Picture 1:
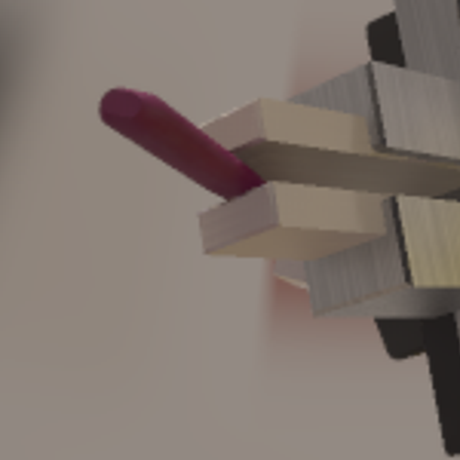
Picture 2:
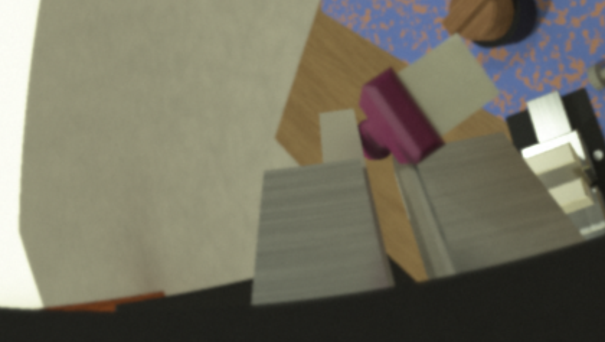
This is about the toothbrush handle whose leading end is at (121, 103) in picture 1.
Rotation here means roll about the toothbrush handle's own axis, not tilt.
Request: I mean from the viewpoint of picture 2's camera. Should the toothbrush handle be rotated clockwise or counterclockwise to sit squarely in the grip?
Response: clockwise

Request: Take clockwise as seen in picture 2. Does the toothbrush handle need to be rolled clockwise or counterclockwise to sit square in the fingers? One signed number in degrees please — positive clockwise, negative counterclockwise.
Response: 25
